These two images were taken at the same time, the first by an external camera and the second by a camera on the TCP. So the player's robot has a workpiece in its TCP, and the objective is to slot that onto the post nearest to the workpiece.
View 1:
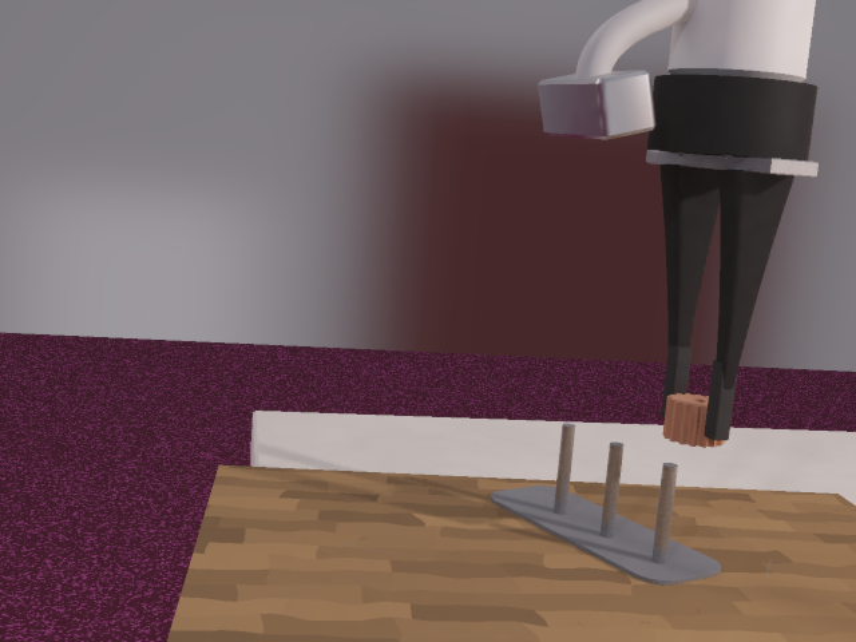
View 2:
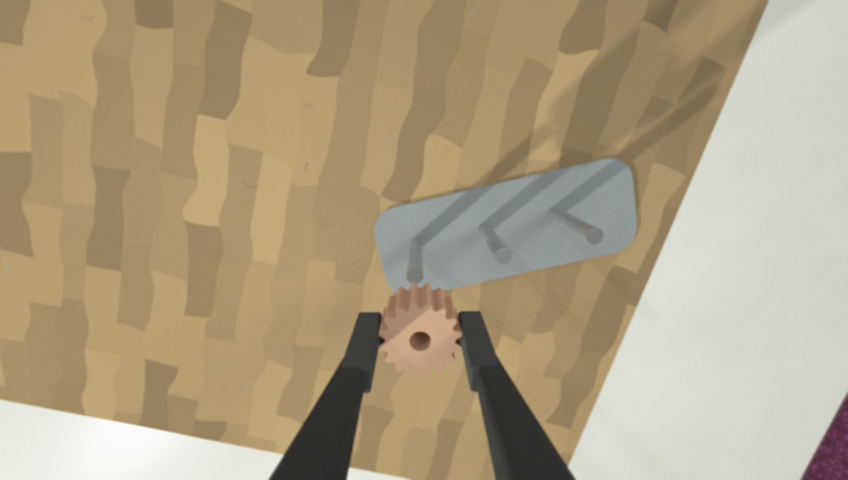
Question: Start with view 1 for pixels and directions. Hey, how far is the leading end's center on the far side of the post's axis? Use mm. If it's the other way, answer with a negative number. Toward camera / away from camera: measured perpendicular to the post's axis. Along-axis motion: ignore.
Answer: 8
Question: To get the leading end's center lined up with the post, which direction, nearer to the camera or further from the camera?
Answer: Nearer
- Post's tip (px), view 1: x=670, y=464
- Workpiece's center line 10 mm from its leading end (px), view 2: x=420, y=329
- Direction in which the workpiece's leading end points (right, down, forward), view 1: [-0.08, 0.98, 0.16]
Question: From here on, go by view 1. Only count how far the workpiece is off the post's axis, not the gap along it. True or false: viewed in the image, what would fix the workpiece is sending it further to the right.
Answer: False
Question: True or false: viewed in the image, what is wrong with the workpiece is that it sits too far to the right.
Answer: True
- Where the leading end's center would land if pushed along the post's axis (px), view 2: x=419, y=303
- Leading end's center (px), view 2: x=419, y=316
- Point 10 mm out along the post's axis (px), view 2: x=414, y=285
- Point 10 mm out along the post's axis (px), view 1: x=672, y=442
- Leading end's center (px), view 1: x=693, y=439
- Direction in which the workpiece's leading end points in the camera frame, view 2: [-0.01, -0.26, 0.97]
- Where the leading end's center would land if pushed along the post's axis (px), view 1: x=690, y=462
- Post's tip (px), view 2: x=414, y=275
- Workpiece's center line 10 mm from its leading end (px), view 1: x=695, y=417
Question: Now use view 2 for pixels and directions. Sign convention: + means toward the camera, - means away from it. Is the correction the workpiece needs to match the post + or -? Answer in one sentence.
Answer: The correction is +.
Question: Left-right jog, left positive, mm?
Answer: 2 mm
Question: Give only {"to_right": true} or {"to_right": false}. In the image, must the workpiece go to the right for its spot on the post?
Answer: {"to_right": false}
